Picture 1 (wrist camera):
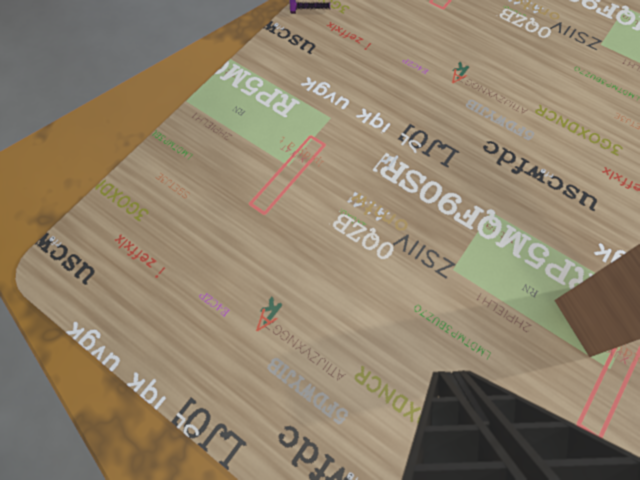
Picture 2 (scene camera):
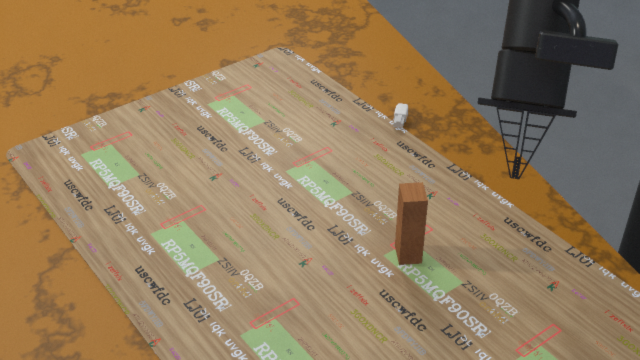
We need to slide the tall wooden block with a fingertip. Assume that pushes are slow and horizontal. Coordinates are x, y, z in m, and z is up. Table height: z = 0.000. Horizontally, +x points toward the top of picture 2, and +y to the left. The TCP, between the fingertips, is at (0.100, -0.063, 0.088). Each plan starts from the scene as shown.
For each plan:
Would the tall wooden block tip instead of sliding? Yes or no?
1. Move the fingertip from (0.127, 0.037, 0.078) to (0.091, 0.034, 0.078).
Yes
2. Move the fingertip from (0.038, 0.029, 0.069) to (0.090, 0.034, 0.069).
Yes
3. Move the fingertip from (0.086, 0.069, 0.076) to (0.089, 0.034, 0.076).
Yes
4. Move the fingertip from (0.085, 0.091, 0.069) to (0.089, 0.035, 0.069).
Yes
